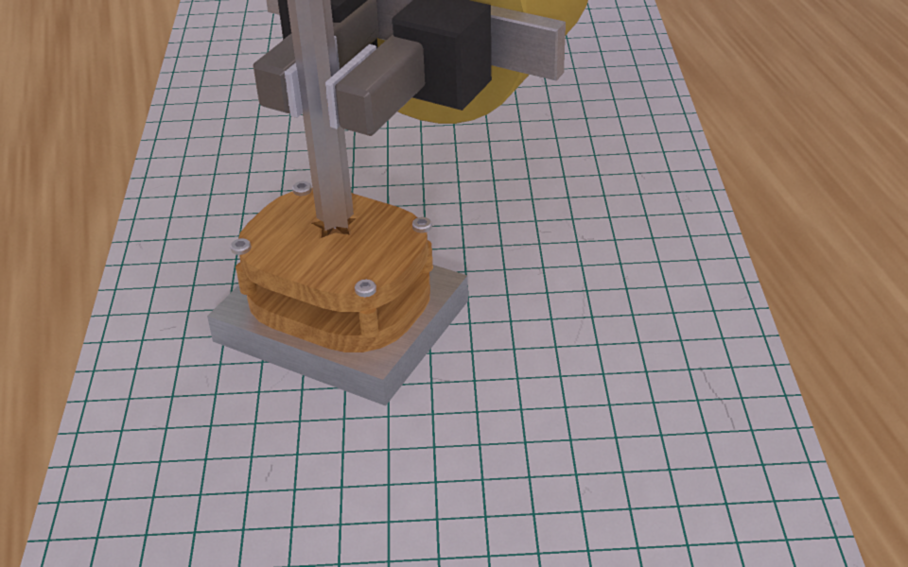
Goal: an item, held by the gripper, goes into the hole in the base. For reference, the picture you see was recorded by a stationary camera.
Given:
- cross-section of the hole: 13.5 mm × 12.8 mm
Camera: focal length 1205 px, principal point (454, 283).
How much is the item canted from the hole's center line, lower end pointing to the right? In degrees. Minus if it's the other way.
0
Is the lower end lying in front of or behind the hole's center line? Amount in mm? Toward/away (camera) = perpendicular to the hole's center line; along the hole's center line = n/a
3.0 mm in front
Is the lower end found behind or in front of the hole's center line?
In front
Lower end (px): (335, 220)
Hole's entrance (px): (334, 223)
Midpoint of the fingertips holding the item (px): (310, 101)
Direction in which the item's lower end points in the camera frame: [0.03, 0.76, 0.65]
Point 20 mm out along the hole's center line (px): (327, 167)
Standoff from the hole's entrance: 3.2 mm
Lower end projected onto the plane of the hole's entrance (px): (336, 229)
